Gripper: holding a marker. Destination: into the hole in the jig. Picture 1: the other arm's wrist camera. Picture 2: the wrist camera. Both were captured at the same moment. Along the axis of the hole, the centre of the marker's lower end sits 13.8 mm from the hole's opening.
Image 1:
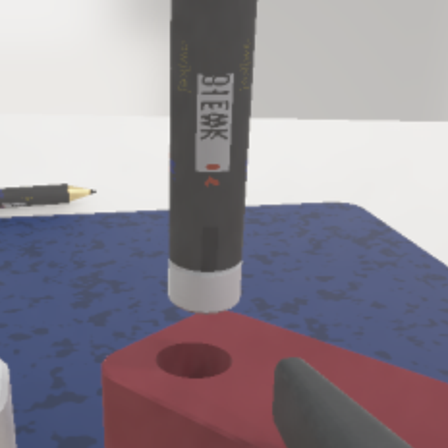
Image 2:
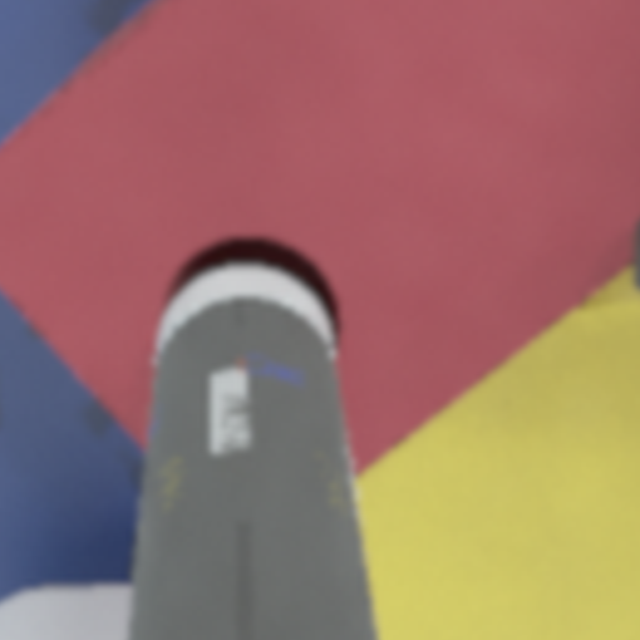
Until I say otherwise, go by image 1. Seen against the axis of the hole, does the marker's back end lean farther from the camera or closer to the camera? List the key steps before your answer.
If it were straight, the marker would be seen about 67° from end-on
It's seen about 61° from end-on
Its back end leans 67 - 61 = 6° closer to the camera, so its leading end points farther from the camera
Final answer: closer
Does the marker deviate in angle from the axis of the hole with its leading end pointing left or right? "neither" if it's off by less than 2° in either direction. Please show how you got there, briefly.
Leading end at (203, 299)
50 mm back along its center line: (212, 37)
If it were straight, that would be at (206, 34)
The difference has a component of 5.9 px right
At about 5.93 px/mm, that's 5.9 / 5.93 = 1.0 mm
Its back end leans asin(1.0 / 50) = 1° that way, so its leading end points left
Final answer: neither
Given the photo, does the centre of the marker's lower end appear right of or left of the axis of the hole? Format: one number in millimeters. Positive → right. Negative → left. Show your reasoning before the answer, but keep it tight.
Leading end at (203, 299), hole at (193, 359)
Gap along the axis ≈ 13.8 mm
Pushed straight in, it lands at (203, 360)
Its miss has a component of 9.4 px right
Scale that way ≈ 4.9 px/mm
Offset = 9.4 / 4.9 = 1.9 mm
Final answer: +1.9
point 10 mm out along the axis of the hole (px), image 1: (193, 315)
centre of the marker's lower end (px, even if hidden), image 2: (244, 349)
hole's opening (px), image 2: (250, 324)
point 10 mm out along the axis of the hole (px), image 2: (239, 357)
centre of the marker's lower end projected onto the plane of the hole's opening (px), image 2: (260, 304)
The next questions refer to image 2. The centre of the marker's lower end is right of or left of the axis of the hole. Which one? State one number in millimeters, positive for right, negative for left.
+0.2
